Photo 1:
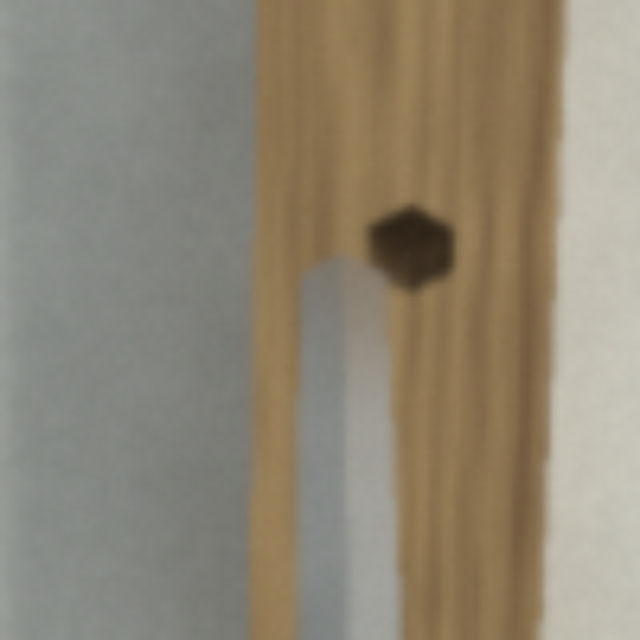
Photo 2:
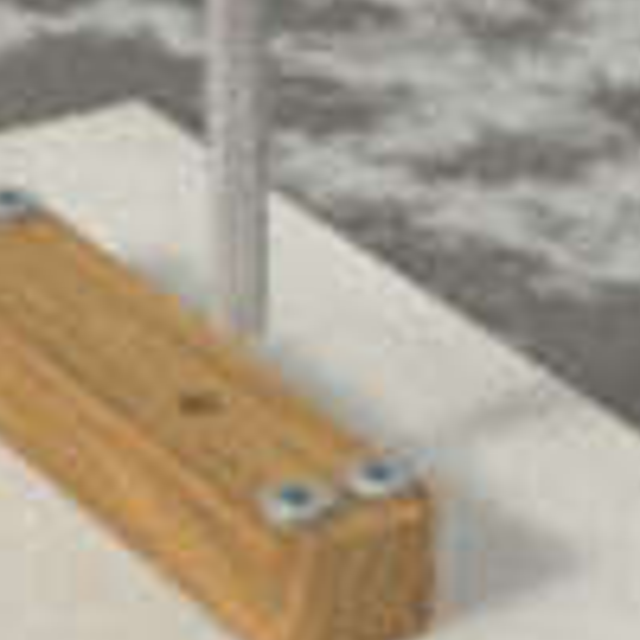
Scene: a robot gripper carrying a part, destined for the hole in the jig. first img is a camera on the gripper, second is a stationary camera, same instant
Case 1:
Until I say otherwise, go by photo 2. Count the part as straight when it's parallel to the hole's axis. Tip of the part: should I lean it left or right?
Left.
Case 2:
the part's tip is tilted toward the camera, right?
no
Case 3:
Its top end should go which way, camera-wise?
Away from the camera.
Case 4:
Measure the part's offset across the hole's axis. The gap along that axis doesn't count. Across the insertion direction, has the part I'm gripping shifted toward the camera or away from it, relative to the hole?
It has shifted away from the camera.
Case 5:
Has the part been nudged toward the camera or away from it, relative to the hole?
Away from it
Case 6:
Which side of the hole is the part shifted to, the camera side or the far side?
The far side, 2 mm.
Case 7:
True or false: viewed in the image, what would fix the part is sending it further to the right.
False
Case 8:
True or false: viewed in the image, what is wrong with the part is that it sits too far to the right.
True
